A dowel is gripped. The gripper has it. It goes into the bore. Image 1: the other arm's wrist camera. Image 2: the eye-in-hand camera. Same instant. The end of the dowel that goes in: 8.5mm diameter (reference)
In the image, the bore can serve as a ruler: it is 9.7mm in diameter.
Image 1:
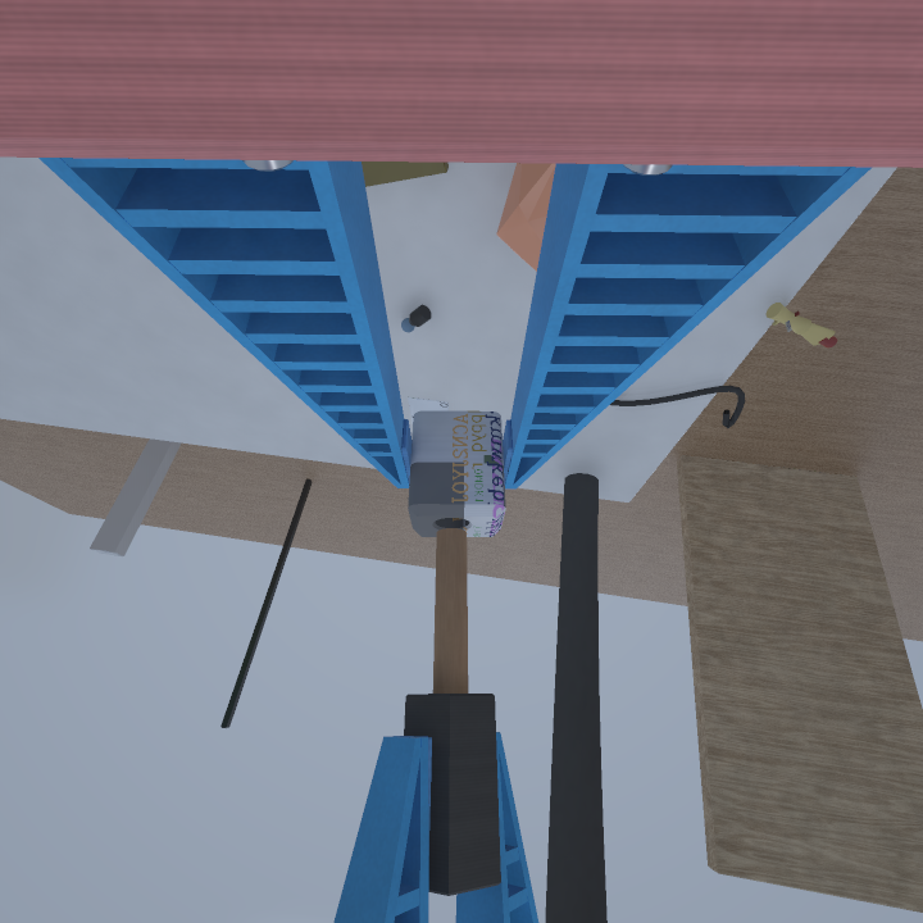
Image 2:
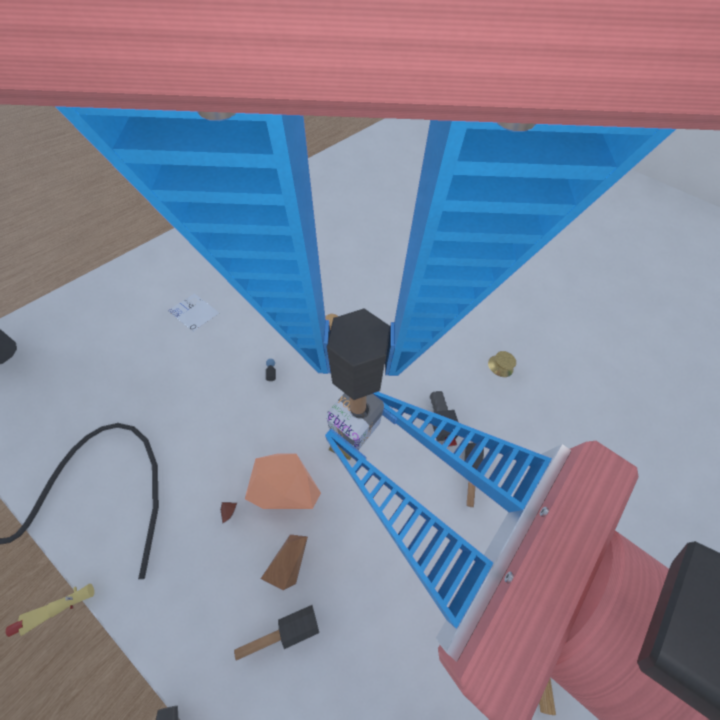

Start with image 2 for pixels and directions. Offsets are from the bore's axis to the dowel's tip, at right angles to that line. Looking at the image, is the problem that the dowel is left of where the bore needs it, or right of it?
It's left of it.
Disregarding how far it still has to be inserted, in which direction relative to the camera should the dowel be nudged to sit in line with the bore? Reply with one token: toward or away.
toward
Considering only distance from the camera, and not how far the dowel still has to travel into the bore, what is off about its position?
It is too far from the camera
